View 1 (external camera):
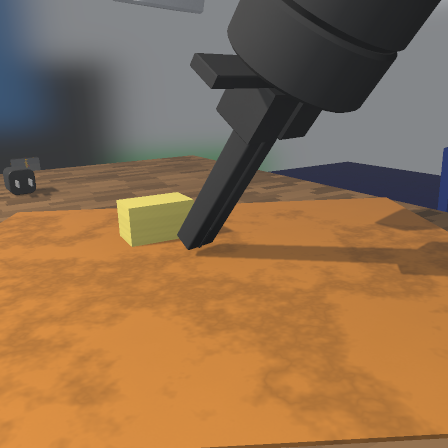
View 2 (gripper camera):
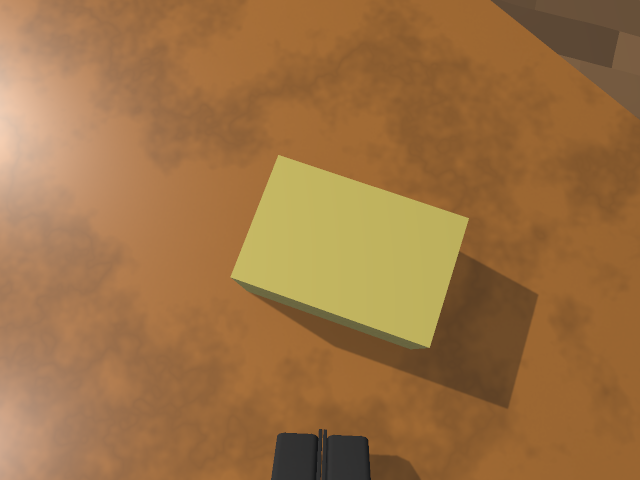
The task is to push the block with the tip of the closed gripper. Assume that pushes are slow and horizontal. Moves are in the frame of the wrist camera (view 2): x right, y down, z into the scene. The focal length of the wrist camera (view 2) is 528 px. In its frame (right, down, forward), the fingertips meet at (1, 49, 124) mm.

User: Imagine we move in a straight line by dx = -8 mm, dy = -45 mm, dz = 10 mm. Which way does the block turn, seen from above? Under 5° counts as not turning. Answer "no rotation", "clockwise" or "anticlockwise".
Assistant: clockwise
